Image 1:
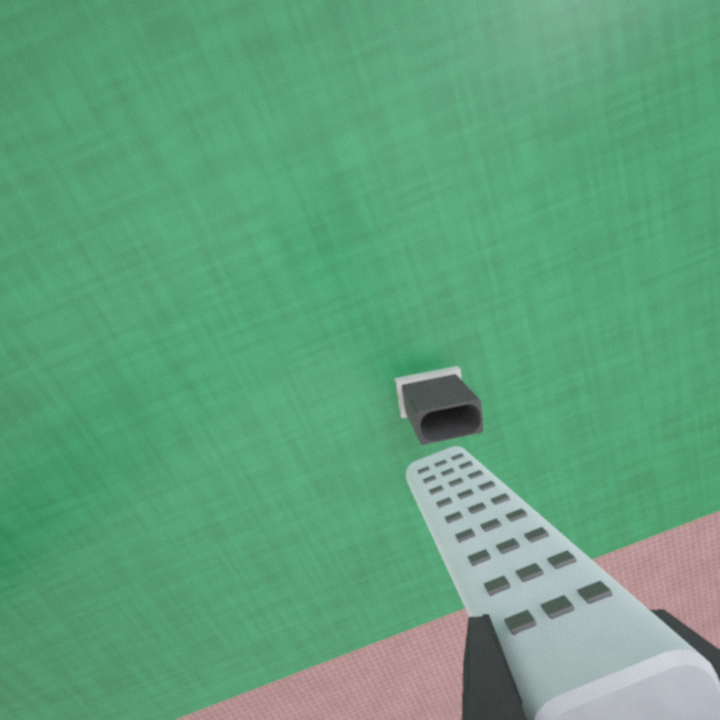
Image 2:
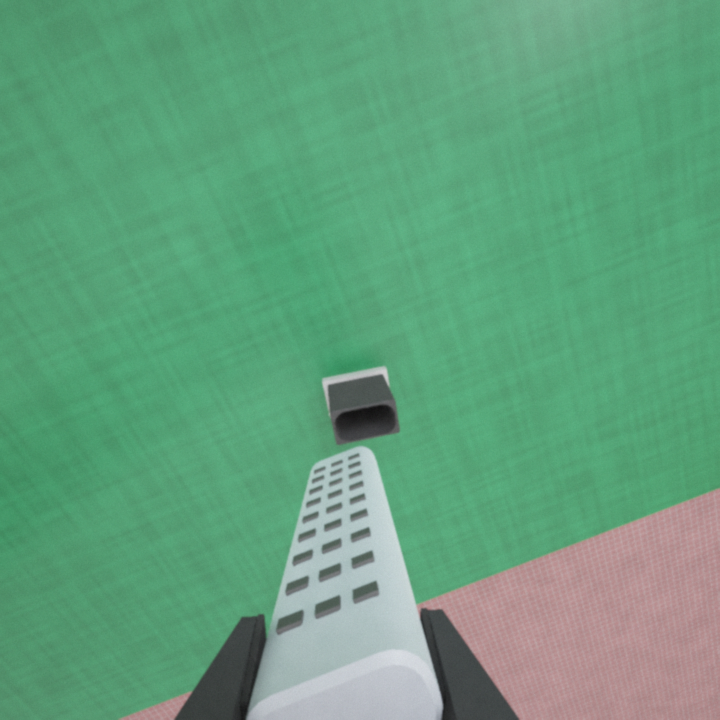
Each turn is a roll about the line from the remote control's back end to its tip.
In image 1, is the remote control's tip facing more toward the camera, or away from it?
Away
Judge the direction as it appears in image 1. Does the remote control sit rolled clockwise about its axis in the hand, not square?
No
